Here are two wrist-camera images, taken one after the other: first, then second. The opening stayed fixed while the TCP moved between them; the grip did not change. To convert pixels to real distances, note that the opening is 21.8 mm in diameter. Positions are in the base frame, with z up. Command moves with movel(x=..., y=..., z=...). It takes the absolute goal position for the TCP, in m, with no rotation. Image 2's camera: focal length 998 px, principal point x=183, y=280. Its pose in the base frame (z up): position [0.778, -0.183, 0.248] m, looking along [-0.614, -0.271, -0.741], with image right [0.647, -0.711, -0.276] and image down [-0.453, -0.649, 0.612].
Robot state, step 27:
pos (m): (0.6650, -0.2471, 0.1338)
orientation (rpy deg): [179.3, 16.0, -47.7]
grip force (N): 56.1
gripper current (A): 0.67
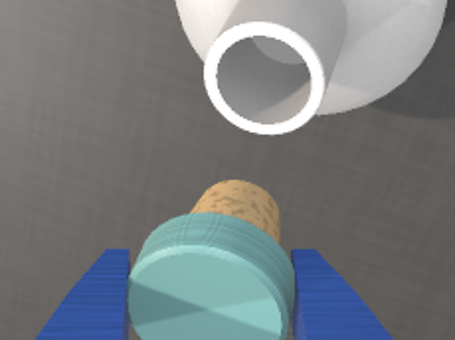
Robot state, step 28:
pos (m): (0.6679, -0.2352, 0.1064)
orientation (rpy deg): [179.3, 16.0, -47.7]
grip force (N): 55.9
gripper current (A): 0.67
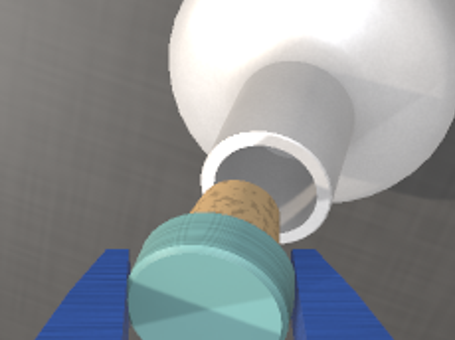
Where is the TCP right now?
(0.6679, -0.2352, 0.1064)
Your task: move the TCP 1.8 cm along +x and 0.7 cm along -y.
movel(x=0.6859, y=-0.2422, z=0.1064)
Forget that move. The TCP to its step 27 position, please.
movel(x=0.6650, y=-0.2471, z=0.1338)
